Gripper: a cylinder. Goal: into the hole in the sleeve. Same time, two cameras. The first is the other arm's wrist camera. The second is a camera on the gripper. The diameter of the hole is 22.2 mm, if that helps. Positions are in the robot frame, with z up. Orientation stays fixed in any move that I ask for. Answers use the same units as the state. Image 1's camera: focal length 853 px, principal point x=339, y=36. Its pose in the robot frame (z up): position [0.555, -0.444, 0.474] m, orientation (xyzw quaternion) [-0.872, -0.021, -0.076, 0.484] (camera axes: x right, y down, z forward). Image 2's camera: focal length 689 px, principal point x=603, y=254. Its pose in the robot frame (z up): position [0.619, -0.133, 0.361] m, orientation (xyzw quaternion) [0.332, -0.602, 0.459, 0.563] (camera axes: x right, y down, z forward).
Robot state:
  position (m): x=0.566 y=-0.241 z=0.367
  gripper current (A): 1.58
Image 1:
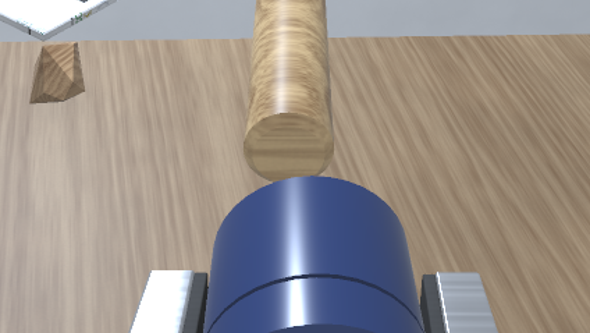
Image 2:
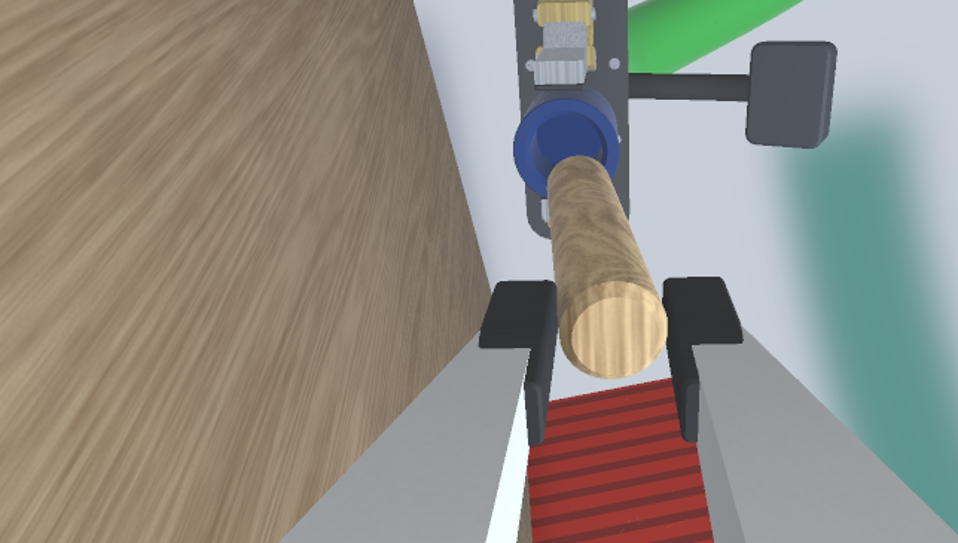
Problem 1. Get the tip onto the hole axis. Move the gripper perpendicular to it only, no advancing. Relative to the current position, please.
x=0.004 y=0.000 z=-0.004
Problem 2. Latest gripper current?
1.58 A
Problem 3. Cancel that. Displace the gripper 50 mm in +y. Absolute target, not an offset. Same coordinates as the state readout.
x=0.566 y=-0.191 z=0.367
